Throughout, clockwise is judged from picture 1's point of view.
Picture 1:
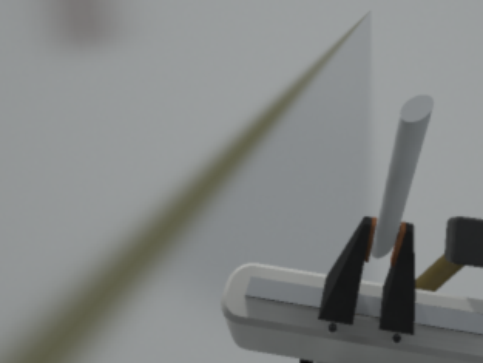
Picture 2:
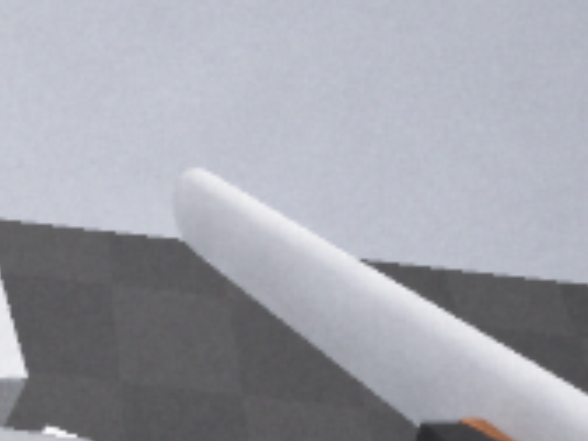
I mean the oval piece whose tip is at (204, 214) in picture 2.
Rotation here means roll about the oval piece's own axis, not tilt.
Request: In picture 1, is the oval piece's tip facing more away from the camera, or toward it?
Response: Toward
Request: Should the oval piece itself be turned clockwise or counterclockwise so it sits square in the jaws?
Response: Counterclockwise
